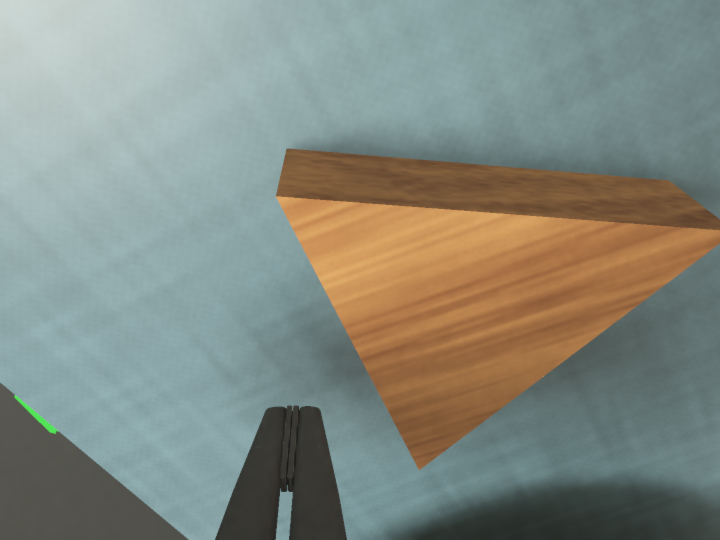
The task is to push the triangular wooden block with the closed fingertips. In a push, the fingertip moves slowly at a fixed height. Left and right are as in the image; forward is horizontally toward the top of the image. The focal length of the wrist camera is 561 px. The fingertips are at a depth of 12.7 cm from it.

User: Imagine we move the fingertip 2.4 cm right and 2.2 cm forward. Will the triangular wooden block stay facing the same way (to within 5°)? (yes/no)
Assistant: yes
